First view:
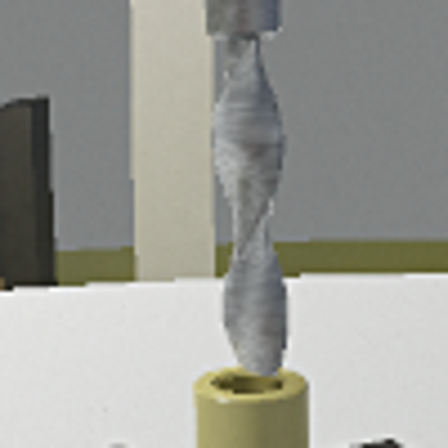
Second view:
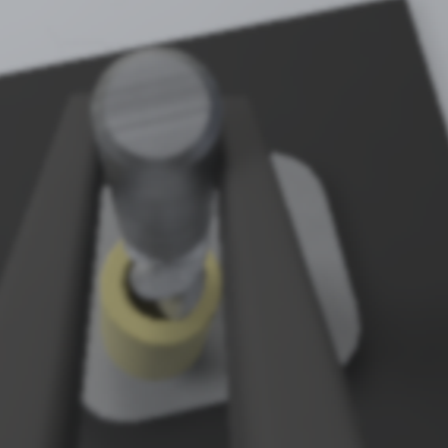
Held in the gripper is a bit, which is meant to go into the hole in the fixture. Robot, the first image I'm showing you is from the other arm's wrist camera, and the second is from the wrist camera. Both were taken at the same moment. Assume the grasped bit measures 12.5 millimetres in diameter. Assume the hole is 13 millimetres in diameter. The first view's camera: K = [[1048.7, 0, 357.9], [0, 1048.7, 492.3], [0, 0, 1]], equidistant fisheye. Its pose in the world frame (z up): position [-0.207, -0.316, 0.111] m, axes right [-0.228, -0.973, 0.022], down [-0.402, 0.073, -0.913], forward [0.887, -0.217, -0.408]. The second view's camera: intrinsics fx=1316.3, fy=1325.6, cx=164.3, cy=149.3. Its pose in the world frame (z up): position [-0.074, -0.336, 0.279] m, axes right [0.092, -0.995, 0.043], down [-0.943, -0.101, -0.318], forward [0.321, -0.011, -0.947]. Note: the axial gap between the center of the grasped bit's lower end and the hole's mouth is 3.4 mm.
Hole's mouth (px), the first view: [250, 381]
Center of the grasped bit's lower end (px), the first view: [258, 365]
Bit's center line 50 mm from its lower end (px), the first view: [245, 93]
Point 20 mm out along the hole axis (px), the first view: [249, 276]
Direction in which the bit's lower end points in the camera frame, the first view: [0.01, 0.88, 0.48]
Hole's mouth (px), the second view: [161, 283]
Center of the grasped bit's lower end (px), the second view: [169, 286]
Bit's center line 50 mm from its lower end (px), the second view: [165, 229]
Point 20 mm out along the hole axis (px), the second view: [166, 256]
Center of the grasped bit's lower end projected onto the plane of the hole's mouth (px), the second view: [168, 291]
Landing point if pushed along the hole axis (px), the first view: [258, 383]
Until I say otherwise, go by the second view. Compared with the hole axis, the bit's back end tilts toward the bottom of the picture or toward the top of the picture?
Down
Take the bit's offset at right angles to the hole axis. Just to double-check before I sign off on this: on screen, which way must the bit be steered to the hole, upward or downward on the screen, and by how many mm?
Upward, 1.3 mm
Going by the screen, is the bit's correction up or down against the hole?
The correction is up on the screen.
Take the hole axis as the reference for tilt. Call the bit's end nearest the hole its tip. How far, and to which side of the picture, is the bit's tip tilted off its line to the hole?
3° to the right
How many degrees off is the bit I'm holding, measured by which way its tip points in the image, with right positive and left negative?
3°
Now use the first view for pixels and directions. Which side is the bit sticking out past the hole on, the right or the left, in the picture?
right
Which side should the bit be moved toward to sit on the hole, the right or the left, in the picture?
left
